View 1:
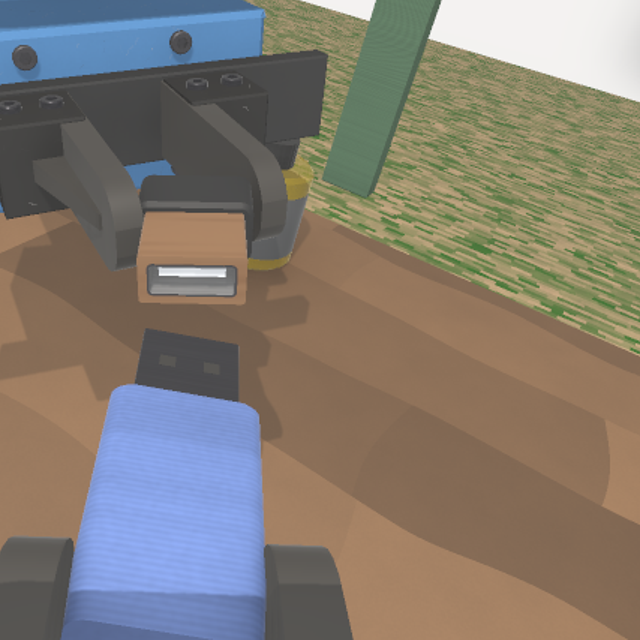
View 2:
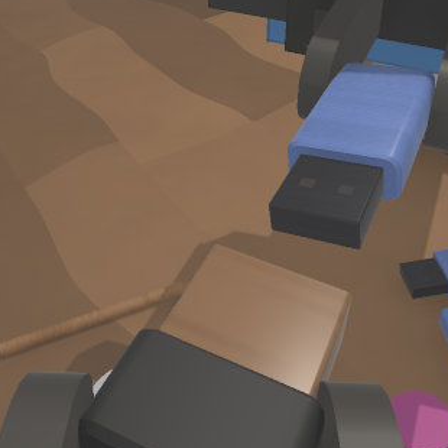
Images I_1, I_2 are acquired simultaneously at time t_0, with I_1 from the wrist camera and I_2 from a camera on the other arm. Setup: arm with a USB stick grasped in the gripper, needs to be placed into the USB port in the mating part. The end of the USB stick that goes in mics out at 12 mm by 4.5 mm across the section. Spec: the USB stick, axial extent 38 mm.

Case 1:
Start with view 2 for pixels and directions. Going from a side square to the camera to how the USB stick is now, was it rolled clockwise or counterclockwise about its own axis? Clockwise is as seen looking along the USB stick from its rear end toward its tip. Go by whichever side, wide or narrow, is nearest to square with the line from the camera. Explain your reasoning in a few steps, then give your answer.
Across its tip, its midline runs from (269, 217) to (359, 237)
Square to the camera, that would run from (270, 203) to (356, 251)
So it's rolled about 24° clockwise
Answer: clockwise
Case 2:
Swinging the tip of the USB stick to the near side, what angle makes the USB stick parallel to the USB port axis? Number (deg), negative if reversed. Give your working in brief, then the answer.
Tip at (312, 227)
30 mm back along its center line: (375, 108)
If it were straight, that would be at (369, 110)
The difference has a component of 4.0 px to the near side
At about 5.19 px/mm, that's 4.0 / 5.19 = 0.8 mm
Its rear end leans asin(0.8 / 30) = 2° that way, so its tip points to the far side
Answer: 2
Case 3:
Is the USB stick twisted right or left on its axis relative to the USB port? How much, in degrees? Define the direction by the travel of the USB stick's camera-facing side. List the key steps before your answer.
Across its tip, its midline runs from (269, 217) to (359, 237)
Matched to the USB port, that would run from (268, 211) to (358, 243)
So it's rolled about 10° left
Answer: 10° left
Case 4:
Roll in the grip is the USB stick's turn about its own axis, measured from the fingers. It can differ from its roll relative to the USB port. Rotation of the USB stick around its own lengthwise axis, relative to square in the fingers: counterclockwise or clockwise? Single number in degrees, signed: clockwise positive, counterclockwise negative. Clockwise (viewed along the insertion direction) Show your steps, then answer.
Across its tip, its midline runs from (269, 217) to (359, 237)
Square in the fingers, that would run from (268, 213) to (359, 242)
So it's rolled about 8° clockwise
Answer: 8
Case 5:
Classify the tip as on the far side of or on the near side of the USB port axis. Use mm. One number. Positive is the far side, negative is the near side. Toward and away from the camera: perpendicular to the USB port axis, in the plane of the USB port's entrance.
1.6
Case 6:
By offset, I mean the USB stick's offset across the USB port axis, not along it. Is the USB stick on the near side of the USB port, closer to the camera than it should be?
No
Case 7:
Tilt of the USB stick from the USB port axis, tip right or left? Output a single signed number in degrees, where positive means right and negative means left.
-1
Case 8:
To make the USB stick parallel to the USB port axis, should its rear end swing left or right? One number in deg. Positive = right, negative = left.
-1
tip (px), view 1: (189, 348)
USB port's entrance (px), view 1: (192, 280)
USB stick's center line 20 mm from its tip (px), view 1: (177, 472)
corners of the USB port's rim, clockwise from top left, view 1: (148, 266), (235, 267), (234, 295), (149, 293)
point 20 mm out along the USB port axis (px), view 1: (186, 376)
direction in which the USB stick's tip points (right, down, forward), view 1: [0.05, -0.52, 0.85]
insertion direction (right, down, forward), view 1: [0.02, -0.54, 0.84]
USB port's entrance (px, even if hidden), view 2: (277, 293)
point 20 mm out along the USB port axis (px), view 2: (330, 185)
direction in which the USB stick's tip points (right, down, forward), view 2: [-0.44, 0.48, -0.76]
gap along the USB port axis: 13.1 mm
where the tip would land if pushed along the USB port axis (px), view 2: (276, 302)
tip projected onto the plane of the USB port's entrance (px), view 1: (192, 290)
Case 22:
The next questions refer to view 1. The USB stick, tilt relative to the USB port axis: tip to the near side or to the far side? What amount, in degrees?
1° to the far side
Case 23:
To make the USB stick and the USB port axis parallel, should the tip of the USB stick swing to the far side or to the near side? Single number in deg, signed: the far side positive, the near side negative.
-1
